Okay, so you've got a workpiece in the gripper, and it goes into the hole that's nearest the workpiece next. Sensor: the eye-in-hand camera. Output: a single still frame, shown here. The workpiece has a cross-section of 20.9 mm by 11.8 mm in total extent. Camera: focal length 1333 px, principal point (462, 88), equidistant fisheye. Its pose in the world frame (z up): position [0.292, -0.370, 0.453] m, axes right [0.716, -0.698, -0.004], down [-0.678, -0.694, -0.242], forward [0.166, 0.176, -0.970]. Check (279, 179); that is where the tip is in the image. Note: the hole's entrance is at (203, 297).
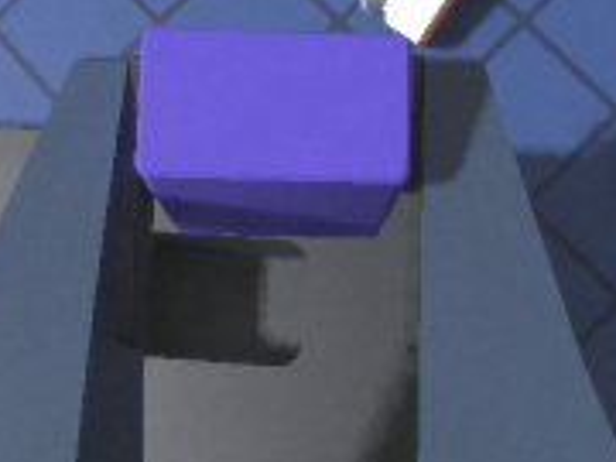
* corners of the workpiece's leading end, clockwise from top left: (179, 119), (382, 125), (381, 239), (174, 233)

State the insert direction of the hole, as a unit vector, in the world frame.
[0.00, 0.00, -1.00]

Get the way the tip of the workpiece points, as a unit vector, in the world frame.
[-0.09, 0.10, -0.99]
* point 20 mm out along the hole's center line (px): (165, 280)

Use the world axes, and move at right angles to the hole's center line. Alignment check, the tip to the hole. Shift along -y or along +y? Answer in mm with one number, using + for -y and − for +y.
-1.2
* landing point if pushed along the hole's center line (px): (306, 214)

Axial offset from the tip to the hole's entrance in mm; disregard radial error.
Can't tell exactly from nearly end-on: roughly 9 to 26 mm. A look from the side would settle it.

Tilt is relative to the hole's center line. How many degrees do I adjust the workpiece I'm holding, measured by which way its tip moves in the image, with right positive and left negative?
7°

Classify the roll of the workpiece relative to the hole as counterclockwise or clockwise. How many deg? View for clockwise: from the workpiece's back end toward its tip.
counterclockwise, 3°

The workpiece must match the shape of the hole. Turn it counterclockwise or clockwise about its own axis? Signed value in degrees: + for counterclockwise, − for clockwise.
-3
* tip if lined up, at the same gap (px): (158, 276)
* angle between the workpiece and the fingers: 85°

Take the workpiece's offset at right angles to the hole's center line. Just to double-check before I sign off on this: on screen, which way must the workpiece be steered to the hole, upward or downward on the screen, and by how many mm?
Downward, 10.1 mm

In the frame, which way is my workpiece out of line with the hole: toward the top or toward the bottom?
top
